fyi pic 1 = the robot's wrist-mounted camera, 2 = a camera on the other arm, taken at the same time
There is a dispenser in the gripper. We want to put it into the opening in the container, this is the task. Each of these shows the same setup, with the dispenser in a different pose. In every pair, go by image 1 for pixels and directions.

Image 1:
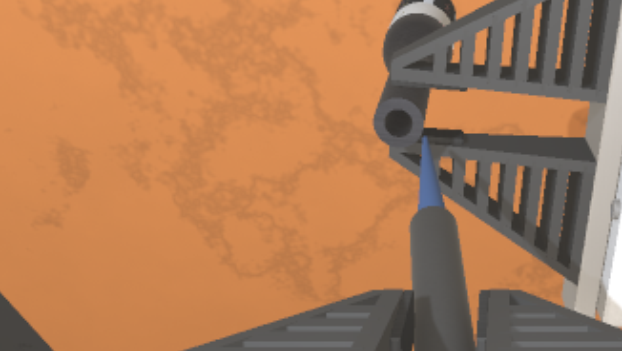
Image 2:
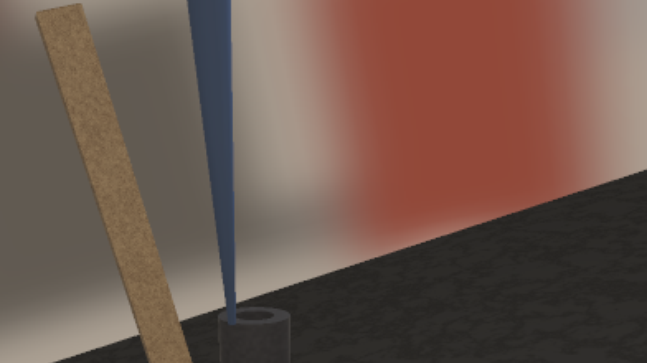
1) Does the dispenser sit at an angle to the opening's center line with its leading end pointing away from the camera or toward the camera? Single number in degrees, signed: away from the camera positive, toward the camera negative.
-0.7

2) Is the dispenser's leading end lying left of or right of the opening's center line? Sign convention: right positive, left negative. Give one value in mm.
6.6

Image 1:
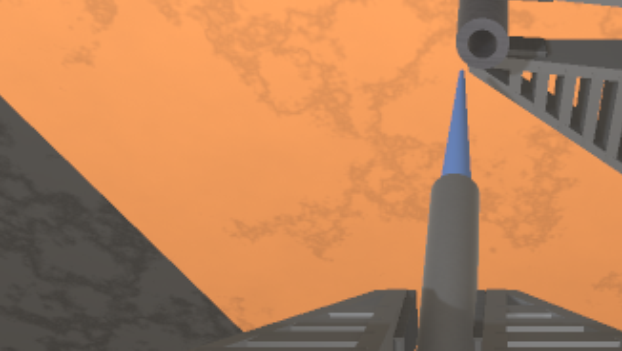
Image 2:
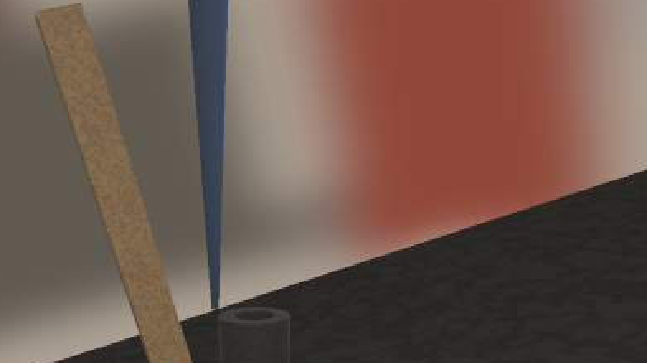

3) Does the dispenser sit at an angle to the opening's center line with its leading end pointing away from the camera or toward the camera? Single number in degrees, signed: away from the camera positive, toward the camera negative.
1.2

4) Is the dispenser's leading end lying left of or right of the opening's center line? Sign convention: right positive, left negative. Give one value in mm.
-4.2

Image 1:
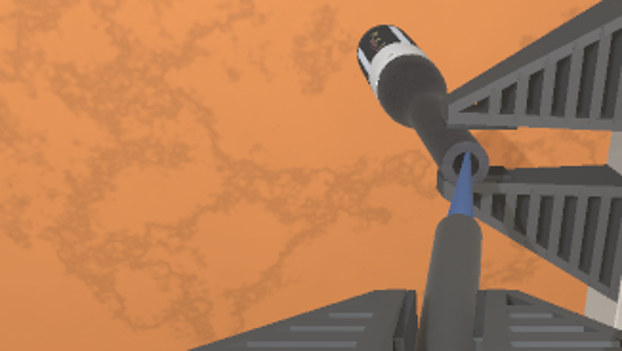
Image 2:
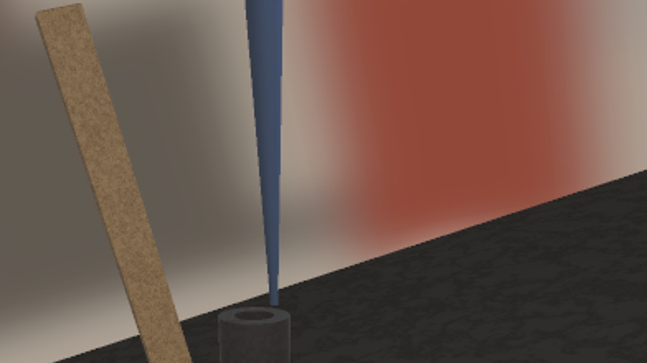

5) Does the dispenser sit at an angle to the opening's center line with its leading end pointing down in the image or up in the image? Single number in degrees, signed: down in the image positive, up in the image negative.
-0.3

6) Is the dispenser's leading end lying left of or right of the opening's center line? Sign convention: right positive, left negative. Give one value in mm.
0.2

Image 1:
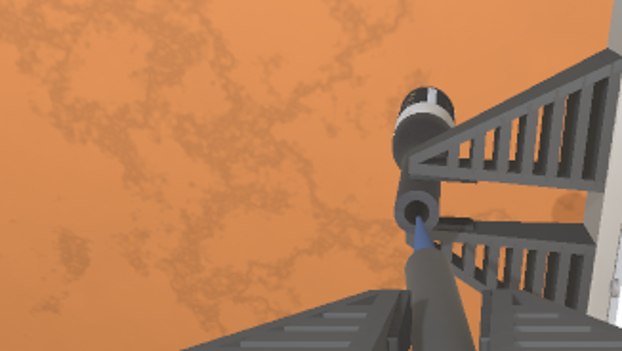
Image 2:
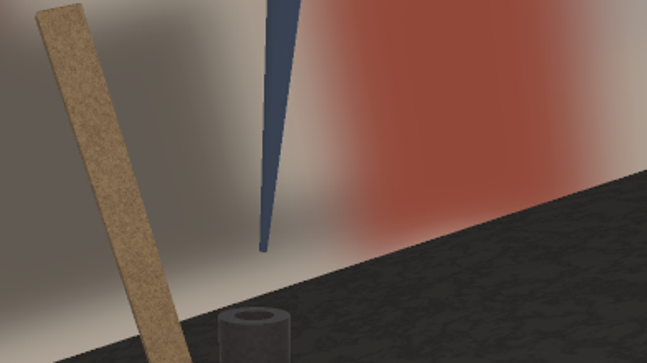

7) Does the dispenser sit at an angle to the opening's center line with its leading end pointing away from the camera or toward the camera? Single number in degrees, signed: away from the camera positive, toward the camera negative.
6.2

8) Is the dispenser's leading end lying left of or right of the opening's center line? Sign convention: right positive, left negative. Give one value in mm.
0.6

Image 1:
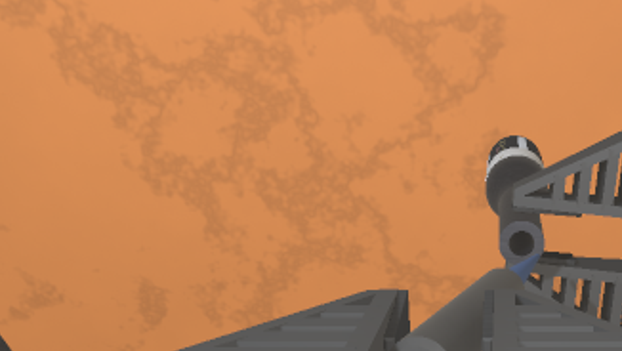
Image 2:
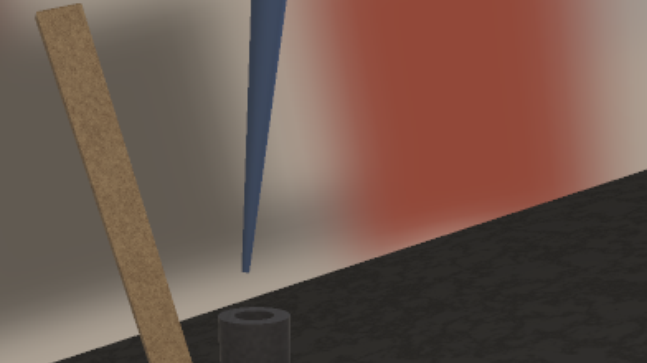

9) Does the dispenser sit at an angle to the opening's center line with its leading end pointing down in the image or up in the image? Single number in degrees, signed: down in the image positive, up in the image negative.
6.8

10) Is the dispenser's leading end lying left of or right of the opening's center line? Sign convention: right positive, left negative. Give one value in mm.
3.7

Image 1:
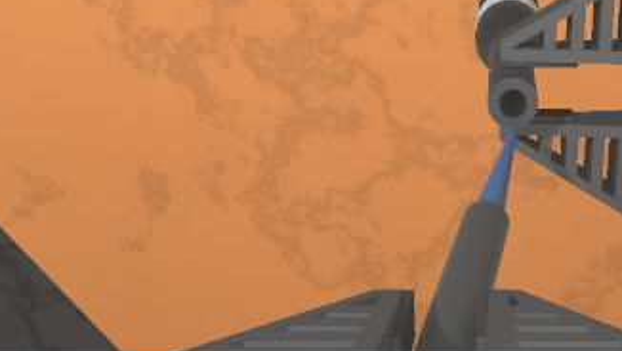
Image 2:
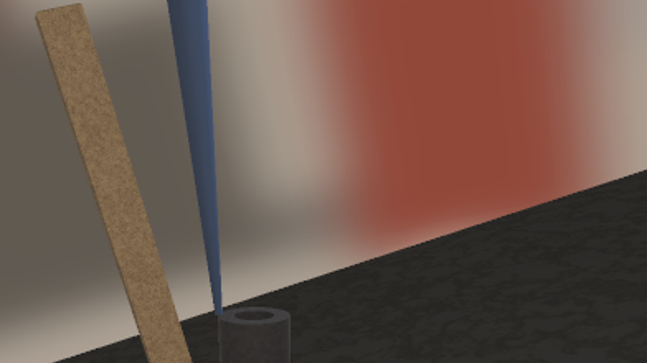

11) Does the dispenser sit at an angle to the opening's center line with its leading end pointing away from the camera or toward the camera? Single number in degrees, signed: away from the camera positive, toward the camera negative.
-3.8

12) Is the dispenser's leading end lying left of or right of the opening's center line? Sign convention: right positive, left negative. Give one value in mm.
0.2
